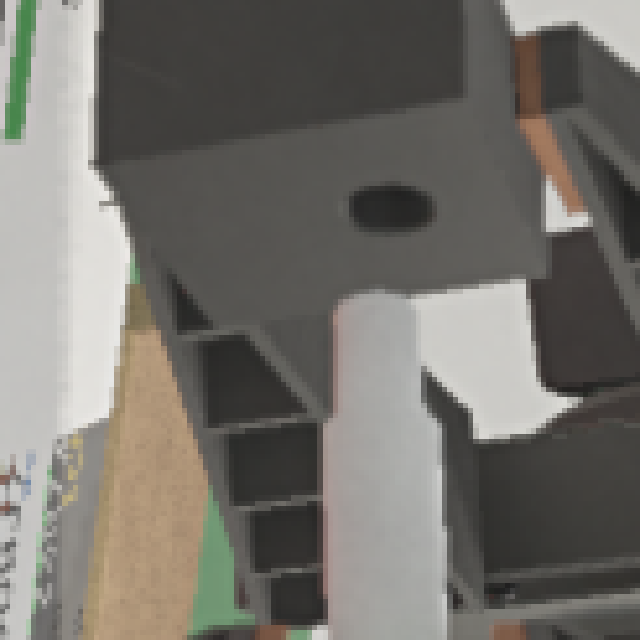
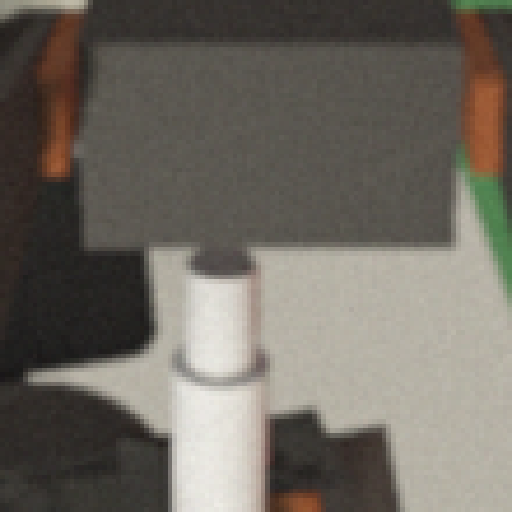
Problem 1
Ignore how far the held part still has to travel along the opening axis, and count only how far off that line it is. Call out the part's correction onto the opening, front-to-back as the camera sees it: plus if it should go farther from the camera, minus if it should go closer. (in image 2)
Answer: -1.3 mm
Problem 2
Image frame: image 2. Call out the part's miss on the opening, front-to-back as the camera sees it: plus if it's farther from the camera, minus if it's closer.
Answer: +1.3 mm
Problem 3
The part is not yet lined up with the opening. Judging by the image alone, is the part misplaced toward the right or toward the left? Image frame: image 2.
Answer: Toward the right
